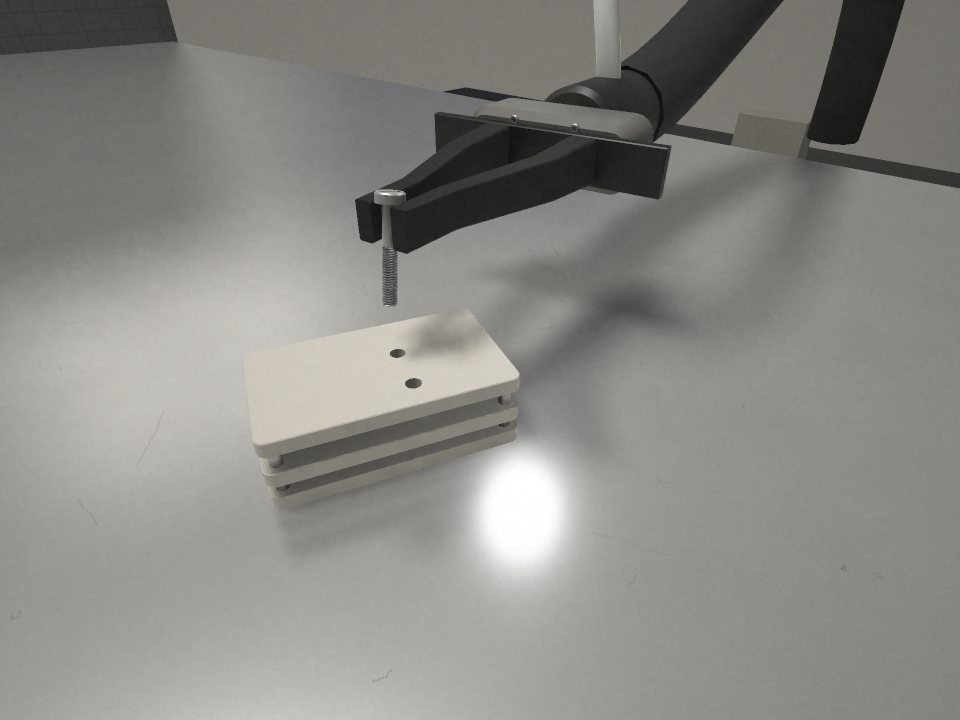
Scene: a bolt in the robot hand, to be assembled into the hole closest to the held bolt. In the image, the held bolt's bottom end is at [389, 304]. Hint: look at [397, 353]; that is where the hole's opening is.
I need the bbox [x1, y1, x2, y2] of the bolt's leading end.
[382, 302, 397, 306]

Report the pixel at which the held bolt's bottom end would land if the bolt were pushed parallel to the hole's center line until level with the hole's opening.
[395, 358]

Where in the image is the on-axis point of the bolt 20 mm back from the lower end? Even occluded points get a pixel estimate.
[389, 253]

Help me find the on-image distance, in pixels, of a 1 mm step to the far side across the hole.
1.3

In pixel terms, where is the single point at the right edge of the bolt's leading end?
[397, 304]

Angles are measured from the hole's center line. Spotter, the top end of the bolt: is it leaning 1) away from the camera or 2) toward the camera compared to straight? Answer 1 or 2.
1

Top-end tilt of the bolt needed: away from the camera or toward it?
The top end needs tilting 11° toward the camera.

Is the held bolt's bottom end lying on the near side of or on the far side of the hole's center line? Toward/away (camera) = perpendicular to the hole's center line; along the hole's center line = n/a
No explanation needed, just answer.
near side

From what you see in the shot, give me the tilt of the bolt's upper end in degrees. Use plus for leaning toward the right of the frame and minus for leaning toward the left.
6°

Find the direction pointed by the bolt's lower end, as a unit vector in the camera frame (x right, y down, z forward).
[-0.06, 0.92, 0.40]
